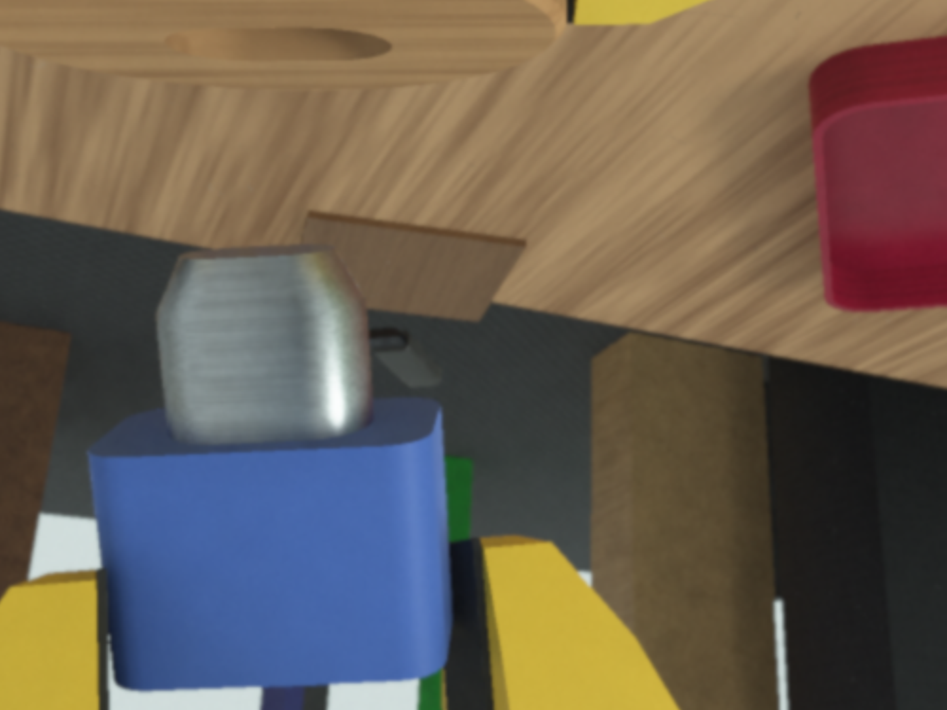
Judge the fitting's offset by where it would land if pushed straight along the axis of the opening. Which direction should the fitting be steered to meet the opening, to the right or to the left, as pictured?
It should be steered to the right.
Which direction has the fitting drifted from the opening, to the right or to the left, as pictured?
It has drifted to the left.
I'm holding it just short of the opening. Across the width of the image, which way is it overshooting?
To the left.
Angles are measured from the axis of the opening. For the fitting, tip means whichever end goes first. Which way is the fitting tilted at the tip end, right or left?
Left
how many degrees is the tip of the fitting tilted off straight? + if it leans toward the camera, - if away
+10.0°
